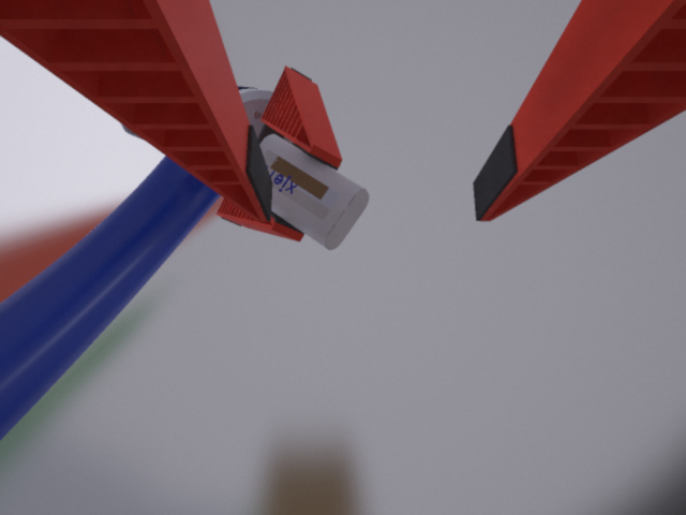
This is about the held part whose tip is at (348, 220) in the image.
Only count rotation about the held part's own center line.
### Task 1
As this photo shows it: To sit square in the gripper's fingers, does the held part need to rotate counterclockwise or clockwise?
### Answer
Counterclockwise

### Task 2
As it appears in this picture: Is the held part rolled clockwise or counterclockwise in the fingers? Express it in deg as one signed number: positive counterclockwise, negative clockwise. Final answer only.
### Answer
-13
